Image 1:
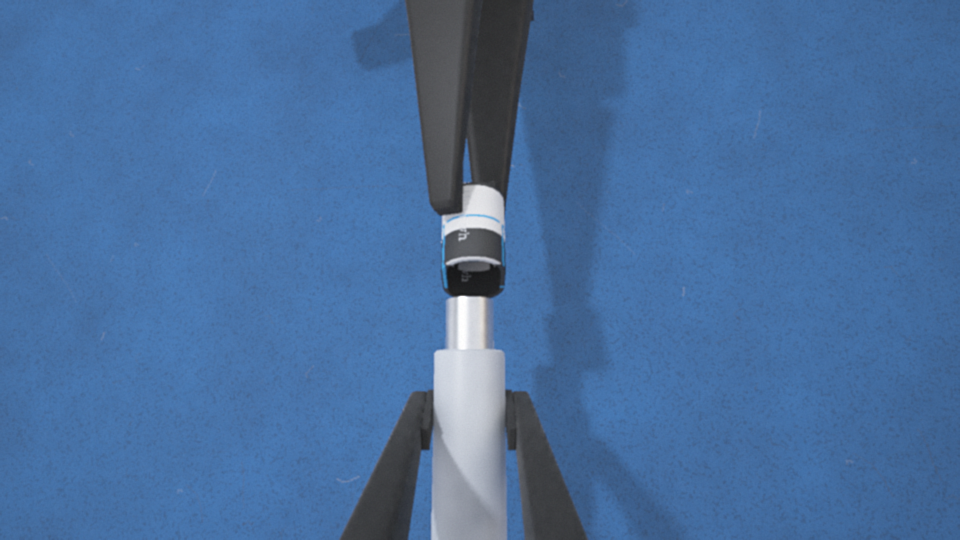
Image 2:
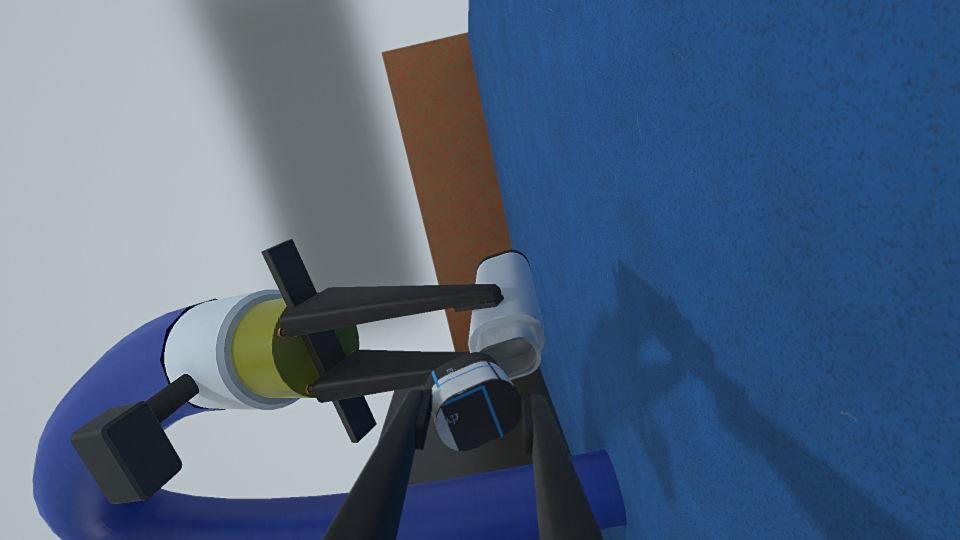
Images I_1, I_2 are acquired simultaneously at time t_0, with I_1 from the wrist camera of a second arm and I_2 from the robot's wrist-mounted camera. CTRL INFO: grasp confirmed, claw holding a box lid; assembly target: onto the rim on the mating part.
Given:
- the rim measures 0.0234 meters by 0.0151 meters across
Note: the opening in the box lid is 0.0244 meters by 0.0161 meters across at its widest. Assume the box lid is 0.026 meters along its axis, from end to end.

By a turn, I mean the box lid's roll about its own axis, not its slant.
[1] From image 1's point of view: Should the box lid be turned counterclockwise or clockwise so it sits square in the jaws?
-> Counterclockwise
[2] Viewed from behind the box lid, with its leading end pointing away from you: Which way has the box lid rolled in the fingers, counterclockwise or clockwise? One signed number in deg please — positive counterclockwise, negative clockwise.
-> 21.8
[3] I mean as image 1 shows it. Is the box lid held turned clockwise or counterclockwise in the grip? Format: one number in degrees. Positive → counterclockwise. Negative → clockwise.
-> -21.8
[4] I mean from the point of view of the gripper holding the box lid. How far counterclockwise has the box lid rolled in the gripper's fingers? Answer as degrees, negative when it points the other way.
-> 21.8
